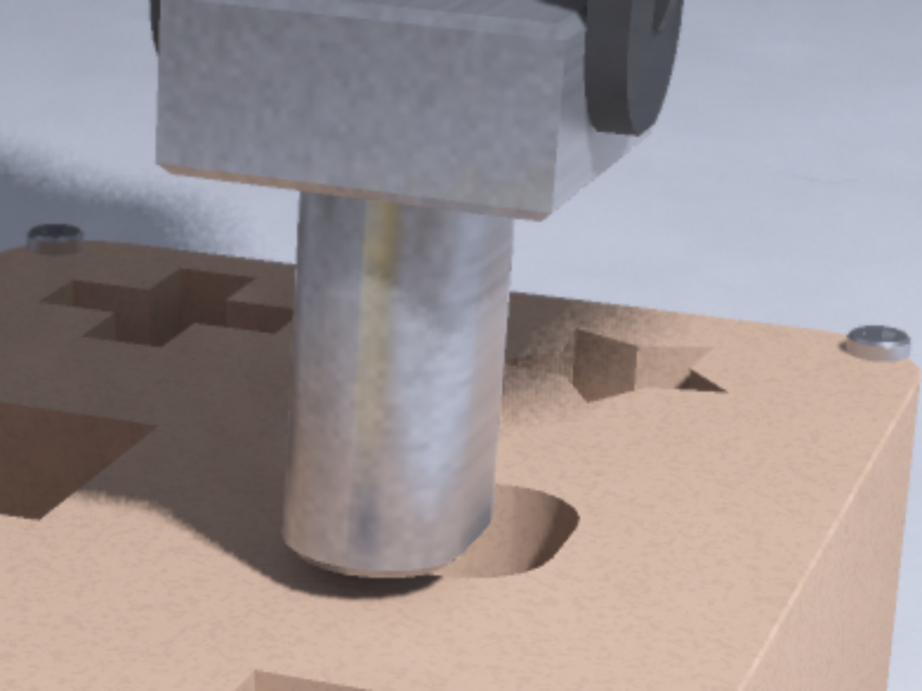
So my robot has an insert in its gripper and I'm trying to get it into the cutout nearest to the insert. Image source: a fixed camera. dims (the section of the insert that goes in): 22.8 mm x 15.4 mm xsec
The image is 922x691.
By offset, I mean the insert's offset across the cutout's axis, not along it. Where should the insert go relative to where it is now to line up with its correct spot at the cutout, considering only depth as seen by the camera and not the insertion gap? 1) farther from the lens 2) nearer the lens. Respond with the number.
1
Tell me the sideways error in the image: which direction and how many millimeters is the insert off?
Left, 7.6 mm
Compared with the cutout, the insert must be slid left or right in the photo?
Right
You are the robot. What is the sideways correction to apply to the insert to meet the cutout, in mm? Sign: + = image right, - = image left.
+7.6 mm
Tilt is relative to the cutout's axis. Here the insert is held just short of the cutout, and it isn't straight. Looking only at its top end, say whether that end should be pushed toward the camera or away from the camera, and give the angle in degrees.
Toward the camera, 2°
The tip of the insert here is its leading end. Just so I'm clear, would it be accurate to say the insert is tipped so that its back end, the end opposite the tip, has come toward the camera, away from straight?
No
